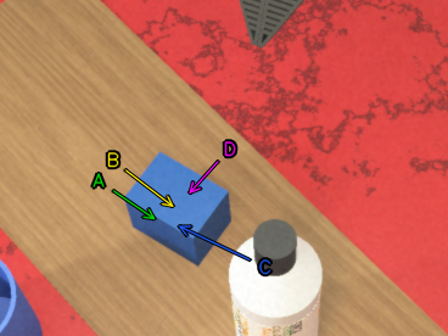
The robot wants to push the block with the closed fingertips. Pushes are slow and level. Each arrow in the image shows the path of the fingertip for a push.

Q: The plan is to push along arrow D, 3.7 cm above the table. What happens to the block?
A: It slides along with almost no turn.
